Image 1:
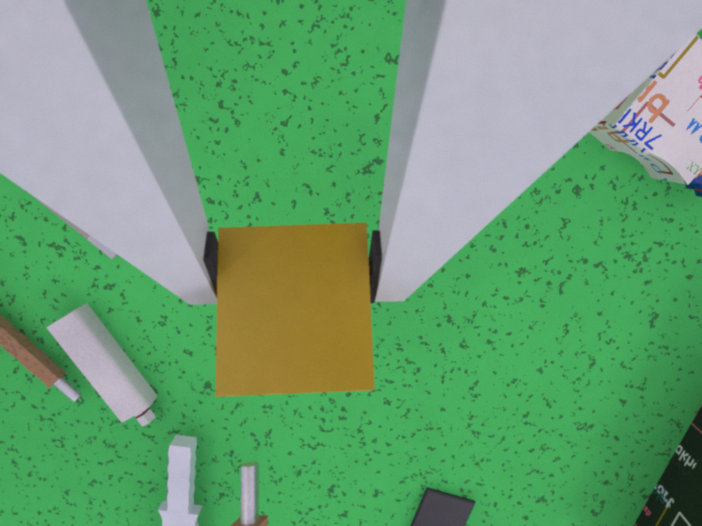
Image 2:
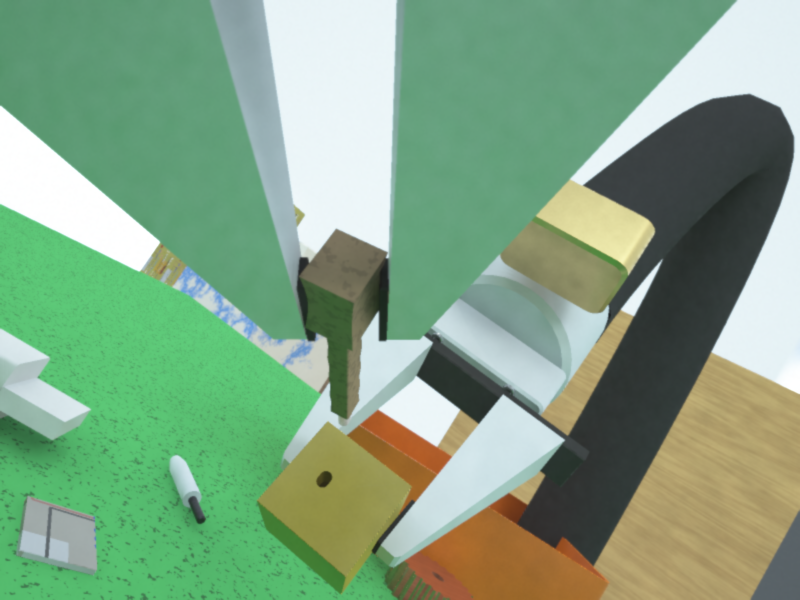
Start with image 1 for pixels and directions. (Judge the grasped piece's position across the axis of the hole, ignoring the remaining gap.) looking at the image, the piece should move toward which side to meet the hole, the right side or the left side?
the right side
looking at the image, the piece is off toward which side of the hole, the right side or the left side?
the left side
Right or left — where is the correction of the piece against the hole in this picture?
Right
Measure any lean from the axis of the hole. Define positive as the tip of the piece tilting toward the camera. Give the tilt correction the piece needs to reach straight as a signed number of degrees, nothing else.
-3
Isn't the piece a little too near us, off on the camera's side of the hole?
Yes
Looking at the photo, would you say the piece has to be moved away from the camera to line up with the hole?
Yes
